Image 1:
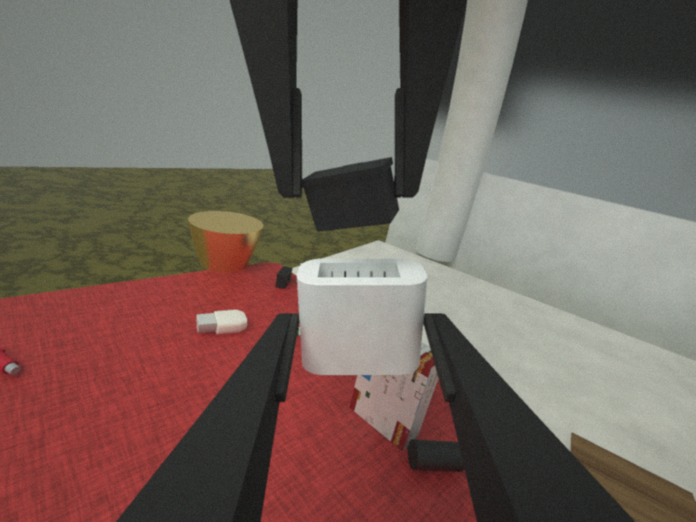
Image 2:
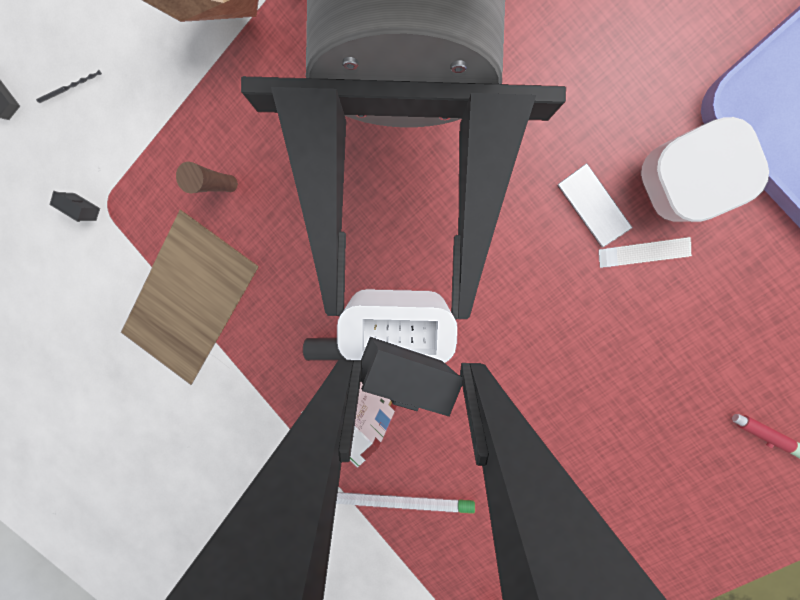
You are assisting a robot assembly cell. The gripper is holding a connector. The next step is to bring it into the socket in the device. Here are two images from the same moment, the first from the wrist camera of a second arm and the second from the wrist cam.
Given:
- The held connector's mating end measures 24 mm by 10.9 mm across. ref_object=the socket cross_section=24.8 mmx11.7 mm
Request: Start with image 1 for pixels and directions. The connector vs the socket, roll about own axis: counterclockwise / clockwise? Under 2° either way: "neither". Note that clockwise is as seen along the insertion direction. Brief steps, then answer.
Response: Across its leading end, its midline runs from [323, 225] to [395, 217]
Matched to the socket, that would run from [320, 230] to [396, 212]
So it's rolled about 21° clockwise
=> Clockwise

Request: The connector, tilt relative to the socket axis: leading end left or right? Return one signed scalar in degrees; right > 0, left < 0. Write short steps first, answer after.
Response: Leading end at [358, 221]
10 mm back along its center line: [350, 190]
If it were straight, that would be at [358, 188]
The difference has a component of 8.1 px left
At about 3.36 px/mm, that's 8.1 / 3.36 = 2.4 mm
Its tail end leans asin(2.4 / 10) = 14° that way, so its leading end points right
=> 14

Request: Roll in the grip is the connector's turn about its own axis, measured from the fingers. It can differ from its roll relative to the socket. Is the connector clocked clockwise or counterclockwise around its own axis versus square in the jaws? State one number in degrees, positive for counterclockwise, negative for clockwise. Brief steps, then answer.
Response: Across its leading end, its midline runs from [323, 225] to [395, 217]
Square in the fingers, that would run from [320, 230] to [396, 212]
So it's rolled about 20° clockwise
=> -20

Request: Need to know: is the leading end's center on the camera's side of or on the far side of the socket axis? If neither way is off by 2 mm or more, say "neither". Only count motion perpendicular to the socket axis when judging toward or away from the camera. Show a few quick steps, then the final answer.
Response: Image 1: leading end at [358, 221], socket at [358, 269]
Image 2: leading end at [400, 365], socket at [399, 337]
Let g be the gap along the axis, d the offset away from image 1's camera, and s the offset to the right in image 1
s ≈ -0.3 mm
In image 1 it looks 14.9 mm out along the axis: 0.92 g + 0.4 d = 14.9
In image 2 it looks 8.4 mm out along the axis: 0.28 g + 0.96 d - 0.06 s = 8.4
Solving: g = 14.2 mm, d = 4.6 mm
=> Far side
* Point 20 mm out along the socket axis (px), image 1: [359, 206]
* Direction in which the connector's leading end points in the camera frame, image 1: [0.24, 0.88, 0.40]
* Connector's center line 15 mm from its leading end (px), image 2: [413, 382]
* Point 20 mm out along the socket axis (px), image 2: [399, 357]
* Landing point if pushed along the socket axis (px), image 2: [400, 350]
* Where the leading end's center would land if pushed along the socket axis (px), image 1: [357, 264]
